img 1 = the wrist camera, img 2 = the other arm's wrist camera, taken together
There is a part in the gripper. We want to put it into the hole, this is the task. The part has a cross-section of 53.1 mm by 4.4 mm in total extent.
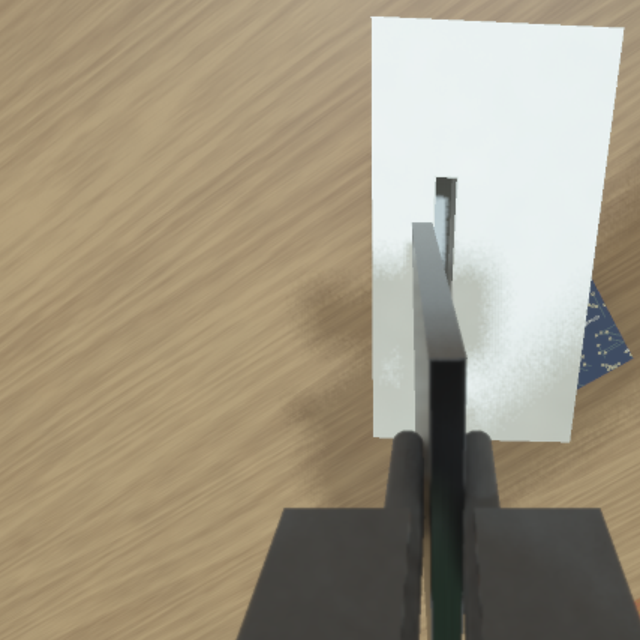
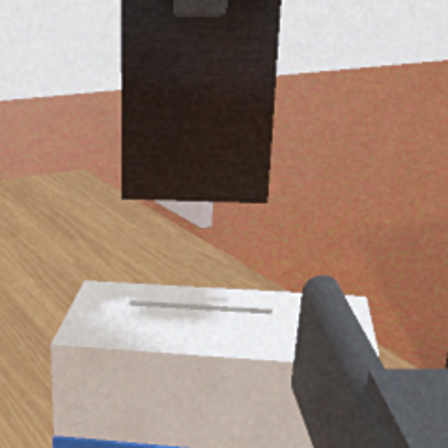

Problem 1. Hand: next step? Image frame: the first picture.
Roll the part 2 degrees clockwise, as seen from its rear end. Move the part 5.3 mm right and 3.5 mm up in the image. Then guide it straight in.
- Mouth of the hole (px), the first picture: (442, 282)
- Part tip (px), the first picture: (423, 341)
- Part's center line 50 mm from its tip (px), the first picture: (433, 435)
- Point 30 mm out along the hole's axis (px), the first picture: (445, 313)
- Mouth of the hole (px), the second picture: (199, 306)
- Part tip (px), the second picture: (194, 199)
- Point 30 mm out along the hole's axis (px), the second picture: (202, 231)
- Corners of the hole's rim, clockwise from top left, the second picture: (129, 299), (272, 308), (272, 314), (127, 304)
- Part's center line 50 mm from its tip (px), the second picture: (198, 60)
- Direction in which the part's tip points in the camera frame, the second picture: [0.02, 0.90, 0.43]
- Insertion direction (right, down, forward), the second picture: [0.01, 0.92, 0.40]
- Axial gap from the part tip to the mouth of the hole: 40.2 mm
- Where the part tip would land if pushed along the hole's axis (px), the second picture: (190, 300)
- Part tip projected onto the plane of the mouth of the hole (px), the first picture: (423, 294)

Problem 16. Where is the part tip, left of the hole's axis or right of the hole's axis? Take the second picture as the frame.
Left
